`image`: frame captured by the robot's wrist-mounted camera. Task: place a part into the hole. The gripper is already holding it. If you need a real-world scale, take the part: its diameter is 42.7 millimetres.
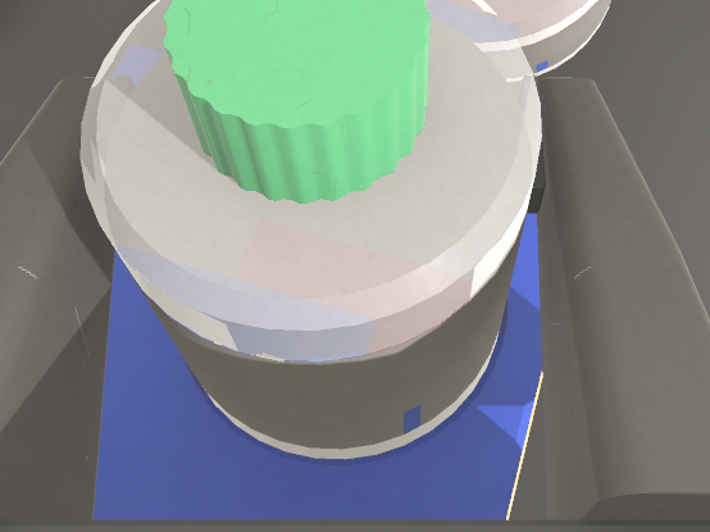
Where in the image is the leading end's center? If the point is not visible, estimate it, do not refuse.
x=343, y=302
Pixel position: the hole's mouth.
x=343, y=297
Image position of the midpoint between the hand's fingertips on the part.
x=329, y=90
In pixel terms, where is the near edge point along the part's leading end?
x=367, y=443
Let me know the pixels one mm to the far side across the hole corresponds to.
6.8
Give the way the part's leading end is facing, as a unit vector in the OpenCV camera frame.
[0.00, 0.51, 0.86]
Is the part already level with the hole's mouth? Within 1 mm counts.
yes
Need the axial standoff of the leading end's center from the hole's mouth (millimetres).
0 mm
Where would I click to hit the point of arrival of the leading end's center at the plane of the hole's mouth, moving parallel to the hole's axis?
x=343, y=303
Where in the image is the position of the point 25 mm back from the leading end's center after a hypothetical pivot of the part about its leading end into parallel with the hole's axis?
x=329, y=219
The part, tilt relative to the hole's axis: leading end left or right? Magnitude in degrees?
left, 0.2 degrees
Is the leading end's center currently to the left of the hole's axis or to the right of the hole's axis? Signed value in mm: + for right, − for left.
0
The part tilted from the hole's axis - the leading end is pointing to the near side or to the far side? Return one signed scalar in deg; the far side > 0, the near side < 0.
0.0
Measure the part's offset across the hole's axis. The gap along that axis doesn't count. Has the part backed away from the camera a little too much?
No
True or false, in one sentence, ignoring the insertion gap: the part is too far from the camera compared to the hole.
False, it is not too far from the camera.
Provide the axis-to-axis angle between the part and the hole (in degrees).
0.2 degrees
